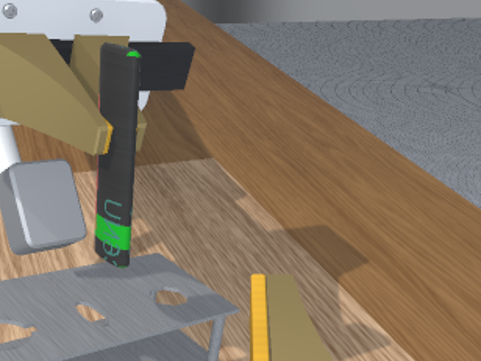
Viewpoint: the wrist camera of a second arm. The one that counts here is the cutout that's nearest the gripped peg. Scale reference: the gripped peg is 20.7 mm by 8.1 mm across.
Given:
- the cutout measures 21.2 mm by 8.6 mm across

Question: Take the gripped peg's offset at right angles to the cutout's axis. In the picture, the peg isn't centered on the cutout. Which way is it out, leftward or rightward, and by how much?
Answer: Rightward, 5.3 mm
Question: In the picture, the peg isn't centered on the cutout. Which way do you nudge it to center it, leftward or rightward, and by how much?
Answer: Leftward, 5.3 mm
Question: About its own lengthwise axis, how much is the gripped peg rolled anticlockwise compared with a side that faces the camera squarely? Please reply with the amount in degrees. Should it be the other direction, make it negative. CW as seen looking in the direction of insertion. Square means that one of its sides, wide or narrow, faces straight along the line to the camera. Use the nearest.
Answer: 33
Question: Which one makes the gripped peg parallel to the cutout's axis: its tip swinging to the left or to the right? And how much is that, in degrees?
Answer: Left, 3 degrees
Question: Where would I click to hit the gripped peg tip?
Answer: [111, 258]
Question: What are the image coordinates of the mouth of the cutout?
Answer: [92, 313]
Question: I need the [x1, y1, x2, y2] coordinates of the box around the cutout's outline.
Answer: [75, 301, 109, 326]
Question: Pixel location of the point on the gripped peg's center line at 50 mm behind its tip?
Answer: [117, 123]
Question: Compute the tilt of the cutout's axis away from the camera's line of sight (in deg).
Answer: 61 degrees
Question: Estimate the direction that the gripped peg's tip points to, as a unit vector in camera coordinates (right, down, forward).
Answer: [-0.11, 0.89, 0.43]
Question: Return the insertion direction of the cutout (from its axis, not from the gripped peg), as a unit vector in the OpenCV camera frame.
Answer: [-0.16, 0.89, 0.43]
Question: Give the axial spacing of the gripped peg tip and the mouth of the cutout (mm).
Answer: 25.1 mm
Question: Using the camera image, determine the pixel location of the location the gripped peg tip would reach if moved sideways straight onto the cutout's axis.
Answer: [97, 254]
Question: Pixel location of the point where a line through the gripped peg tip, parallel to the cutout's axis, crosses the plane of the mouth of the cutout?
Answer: [105, 317]
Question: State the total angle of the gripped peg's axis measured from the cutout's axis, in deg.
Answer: 3 degrees
